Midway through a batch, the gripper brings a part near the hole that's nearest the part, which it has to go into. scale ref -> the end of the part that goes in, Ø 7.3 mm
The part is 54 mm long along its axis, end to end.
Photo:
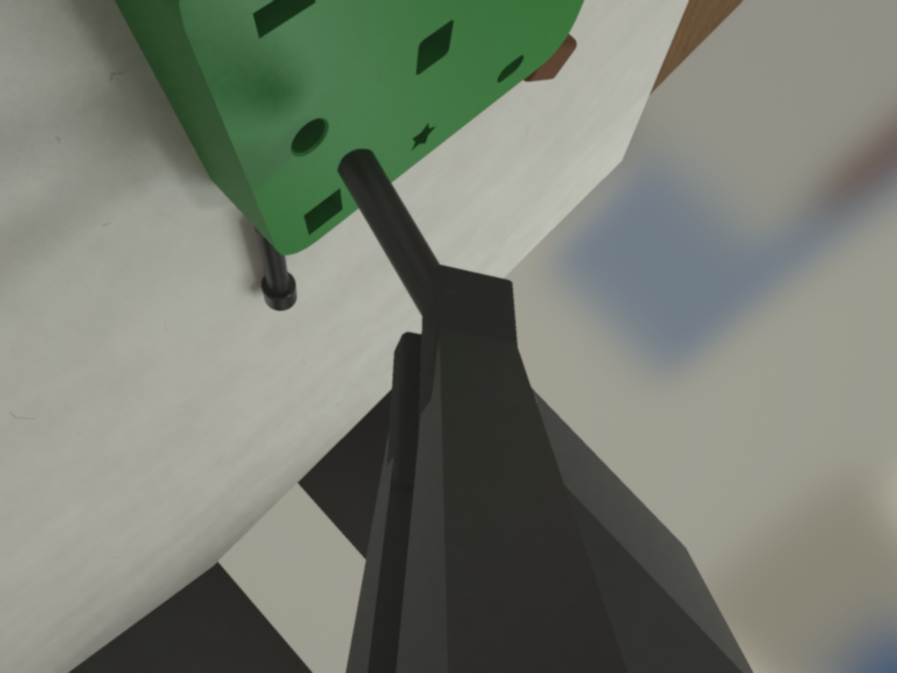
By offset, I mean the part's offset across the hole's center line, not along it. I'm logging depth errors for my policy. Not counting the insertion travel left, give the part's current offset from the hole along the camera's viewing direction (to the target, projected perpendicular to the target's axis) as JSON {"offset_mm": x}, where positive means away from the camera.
{"offset_mm": -3}
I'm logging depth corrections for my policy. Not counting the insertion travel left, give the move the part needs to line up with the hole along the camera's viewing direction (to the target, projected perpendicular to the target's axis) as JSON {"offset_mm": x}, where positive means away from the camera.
{"offset_mm": 3}
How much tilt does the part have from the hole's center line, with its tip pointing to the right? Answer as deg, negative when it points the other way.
12.8
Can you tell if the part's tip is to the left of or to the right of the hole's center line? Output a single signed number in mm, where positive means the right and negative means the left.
3
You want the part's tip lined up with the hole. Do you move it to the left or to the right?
Left
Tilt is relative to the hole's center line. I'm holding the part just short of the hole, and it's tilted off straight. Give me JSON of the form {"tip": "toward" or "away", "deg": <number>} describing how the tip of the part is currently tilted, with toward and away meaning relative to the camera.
{"tip": "away", "deg": 4.7}
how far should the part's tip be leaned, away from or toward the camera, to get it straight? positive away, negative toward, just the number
-4.7°
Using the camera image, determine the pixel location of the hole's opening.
(310,137)
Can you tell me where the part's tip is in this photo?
(353,158)
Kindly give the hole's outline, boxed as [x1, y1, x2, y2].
[292, 120, 326, 154]
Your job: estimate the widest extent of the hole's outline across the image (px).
43 px
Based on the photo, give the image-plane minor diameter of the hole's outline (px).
22 px
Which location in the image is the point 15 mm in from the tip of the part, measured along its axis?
(394,227)
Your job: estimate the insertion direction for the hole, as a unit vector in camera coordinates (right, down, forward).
[-0.69, -0.72, 0.10]
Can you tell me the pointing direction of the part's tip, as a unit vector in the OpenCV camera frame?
[-0.50, -0.85, 0.16]
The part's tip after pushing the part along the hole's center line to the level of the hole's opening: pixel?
(314,119)
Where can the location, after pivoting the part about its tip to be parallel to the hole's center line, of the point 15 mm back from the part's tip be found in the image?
(410,217)
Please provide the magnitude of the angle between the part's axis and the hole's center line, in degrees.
13.6 degrees
